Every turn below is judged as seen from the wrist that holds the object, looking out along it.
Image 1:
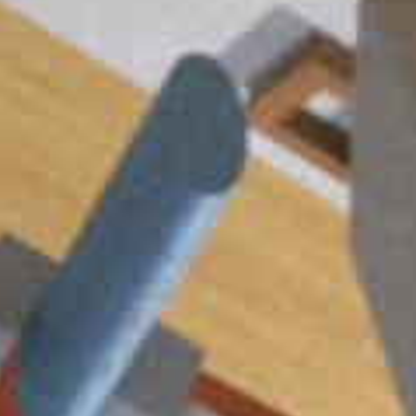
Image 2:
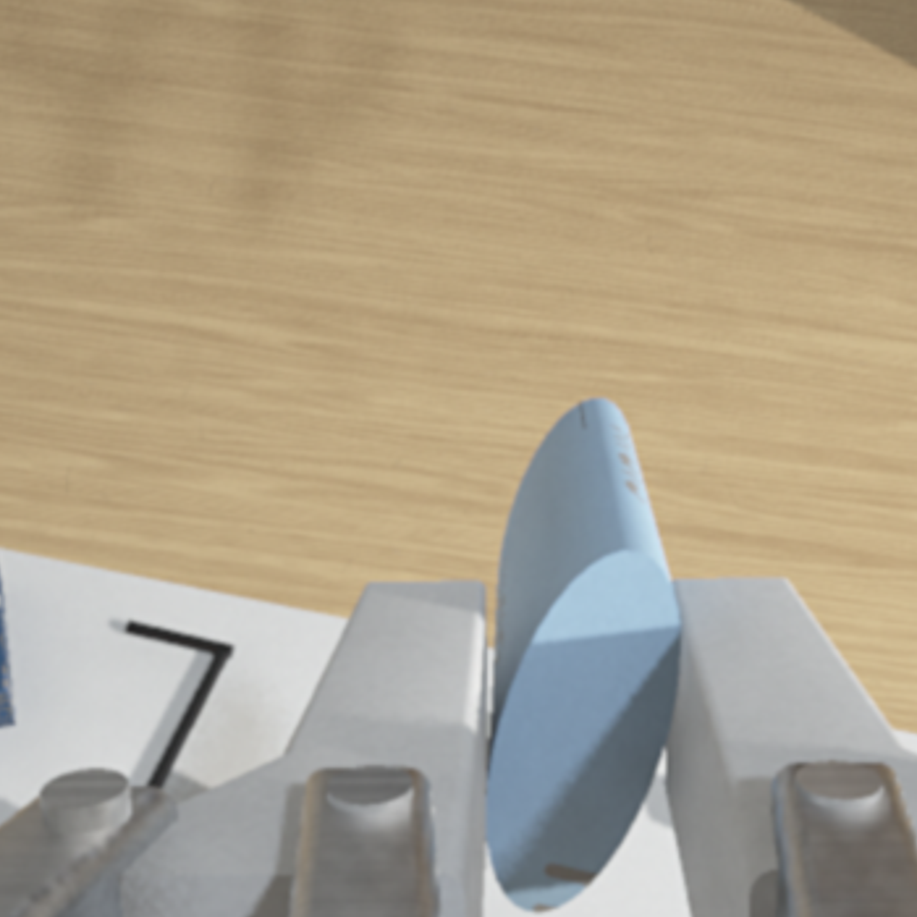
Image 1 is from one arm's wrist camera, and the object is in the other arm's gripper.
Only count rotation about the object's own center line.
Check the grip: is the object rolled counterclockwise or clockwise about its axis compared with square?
clockwise

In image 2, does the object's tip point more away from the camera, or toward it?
away

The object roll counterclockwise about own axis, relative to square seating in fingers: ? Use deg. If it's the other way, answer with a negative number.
-16
